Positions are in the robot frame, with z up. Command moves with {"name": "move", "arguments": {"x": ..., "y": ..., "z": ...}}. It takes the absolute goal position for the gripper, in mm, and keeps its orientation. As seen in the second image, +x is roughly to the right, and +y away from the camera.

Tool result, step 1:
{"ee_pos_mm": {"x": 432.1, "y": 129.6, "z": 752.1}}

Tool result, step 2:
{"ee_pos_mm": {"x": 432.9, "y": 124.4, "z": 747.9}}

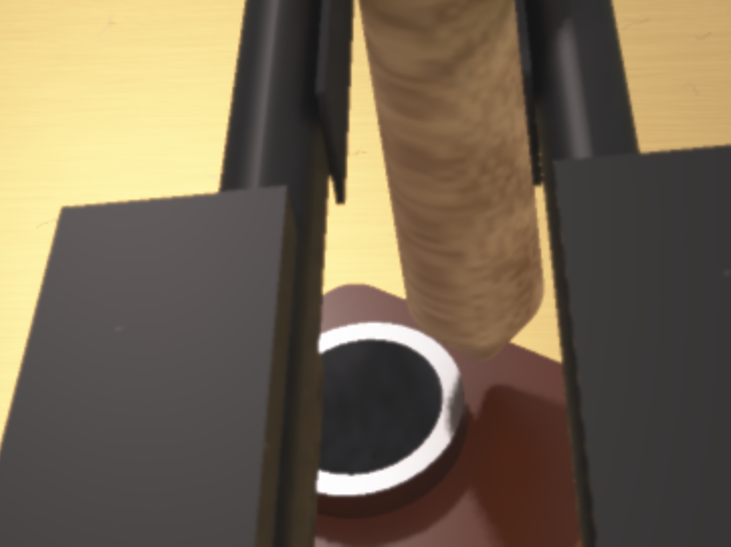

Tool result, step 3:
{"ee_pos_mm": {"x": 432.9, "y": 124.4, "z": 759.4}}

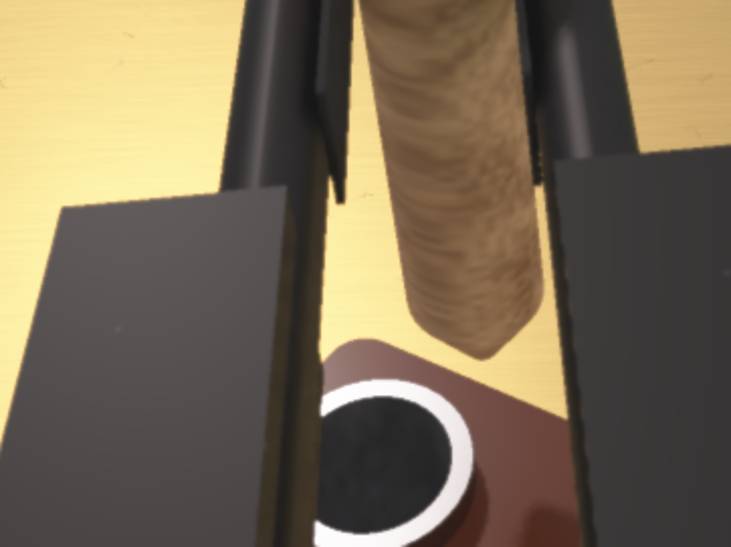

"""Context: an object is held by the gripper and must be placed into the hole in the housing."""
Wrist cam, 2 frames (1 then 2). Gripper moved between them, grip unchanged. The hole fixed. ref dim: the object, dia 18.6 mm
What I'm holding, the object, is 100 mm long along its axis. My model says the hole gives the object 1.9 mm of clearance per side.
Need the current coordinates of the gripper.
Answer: {"x": 432.9, "y": 124.4, "z": 759.4}

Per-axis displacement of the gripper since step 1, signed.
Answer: {"x": 0.8, "y": -5.2, "z": 7.3}
